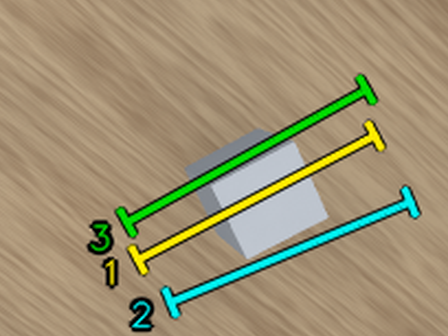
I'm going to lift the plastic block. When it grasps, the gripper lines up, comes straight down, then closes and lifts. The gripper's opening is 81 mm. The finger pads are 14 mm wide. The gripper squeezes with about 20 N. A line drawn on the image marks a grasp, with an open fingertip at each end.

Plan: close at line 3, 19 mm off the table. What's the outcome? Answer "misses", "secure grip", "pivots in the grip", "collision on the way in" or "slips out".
secure grip
